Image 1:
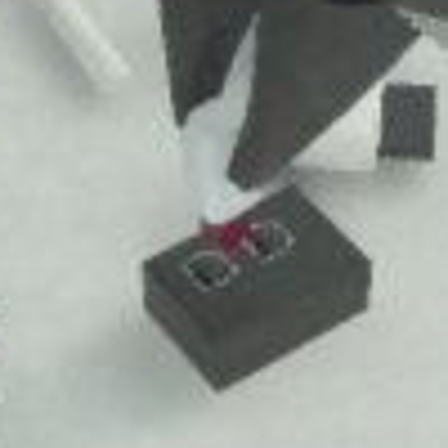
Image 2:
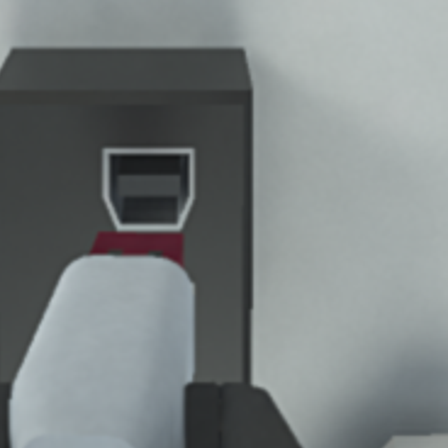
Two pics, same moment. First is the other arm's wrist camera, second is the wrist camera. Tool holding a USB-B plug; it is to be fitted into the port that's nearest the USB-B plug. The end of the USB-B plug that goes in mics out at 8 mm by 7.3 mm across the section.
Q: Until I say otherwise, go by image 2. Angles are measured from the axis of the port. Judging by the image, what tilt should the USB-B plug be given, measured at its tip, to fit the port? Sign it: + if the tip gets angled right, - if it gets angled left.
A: -4.2°
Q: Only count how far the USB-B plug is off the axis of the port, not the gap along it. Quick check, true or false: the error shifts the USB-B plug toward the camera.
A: False
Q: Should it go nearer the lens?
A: Yes
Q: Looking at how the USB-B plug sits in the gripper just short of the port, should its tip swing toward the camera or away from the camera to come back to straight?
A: Its tip should swing 6.1° toward the camera.
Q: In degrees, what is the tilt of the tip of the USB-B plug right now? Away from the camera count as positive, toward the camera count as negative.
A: +6.1°
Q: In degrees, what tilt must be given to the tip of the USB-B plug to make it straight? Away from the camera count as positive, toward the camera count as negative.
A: -6.1°
